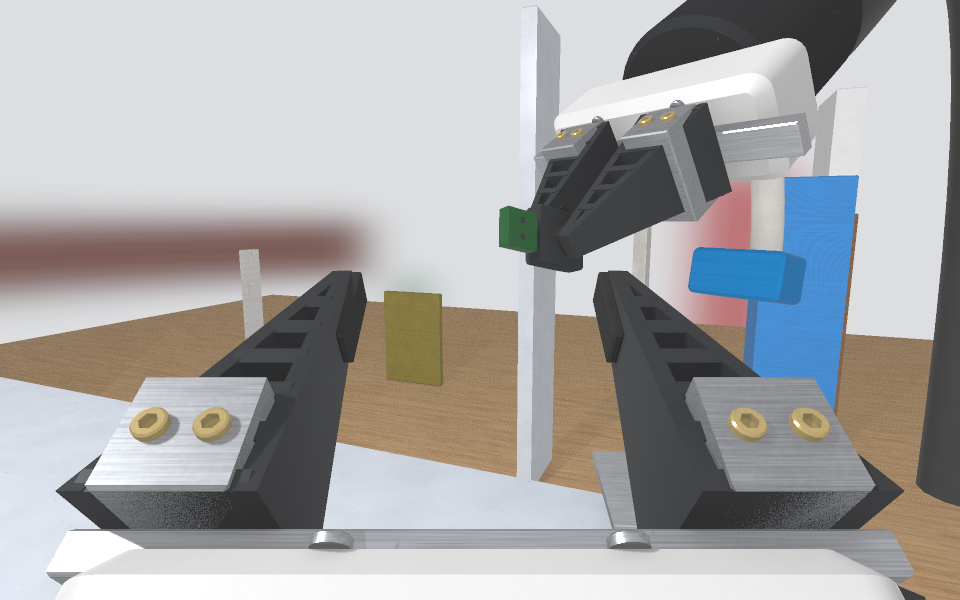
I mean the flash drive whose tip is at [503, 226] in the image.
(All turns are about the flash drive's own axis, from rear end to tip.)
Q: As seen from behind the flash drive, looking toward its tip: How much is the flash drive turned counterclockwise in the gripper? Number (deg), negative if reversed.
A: -14

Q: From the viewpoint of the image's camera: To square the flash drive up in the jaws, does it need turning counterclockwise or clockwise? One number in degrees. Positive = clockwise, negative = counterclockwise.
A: 14

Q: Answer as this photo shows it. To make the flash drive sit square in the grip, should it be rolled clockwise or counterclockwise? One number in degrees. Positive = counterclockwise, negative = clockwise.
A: -14
